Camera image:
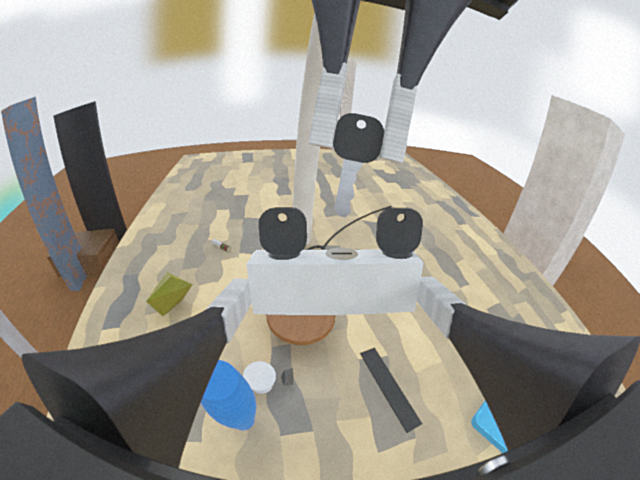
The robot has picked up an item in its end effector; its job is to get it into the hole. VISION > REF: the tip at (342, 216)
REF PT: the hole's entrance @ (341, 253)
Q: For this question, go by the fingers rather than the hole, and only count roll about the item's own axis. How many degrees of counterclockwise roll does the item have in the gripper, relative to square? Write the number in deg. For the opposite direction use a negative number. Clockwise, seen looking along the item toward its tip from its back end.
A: 0

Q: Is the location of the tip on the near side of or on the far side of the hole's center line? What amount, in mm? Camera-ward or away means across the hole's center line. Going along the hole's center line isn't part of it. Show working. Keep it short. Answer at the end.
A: Tip at (342, 216), hole at (341, 253)
Gap along the axis ≈ 15.5 mm
Pushed straight in, it lands at (341, 248)
Its miss has a component of 5.1 px to the far side
Scale that way ≈ 0.8 px/mm
Offset = 5.1 / 0.8 = 6.4 mm
=> 6.4 mm to the far side

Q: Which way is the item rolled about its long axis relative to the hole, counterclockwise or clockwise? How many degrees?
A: 7° clockwise

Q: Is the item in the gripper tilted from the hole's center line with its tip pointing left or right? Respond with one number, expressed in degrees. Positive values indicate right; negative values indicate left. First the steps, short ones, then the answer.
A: Tip at (342, 216)
30 mm back along its center line: (355, 151)
If it were straight, that would be at (343, 150)
The difference has a component of 12.5 px right
At about 2.29 px/mm, that's 12.5 / 2.29 = 5.5 mm
Its back end leans asin(5.5 / 30) = 11° that way, so its tip points left
=> -11

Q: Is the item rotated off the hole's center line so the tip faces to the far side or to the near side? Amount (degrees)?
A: 2° to the near side

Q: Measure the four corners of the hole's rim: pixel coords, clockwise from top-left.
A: (331, 252), (351, 252), (352, 254), (331, 254)

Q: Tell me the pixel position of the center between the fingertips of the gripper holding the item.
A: (355, 152)

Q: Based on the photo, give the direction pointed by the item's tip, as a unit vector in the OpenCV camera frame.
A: [-0.18, 0.93, 0.32]
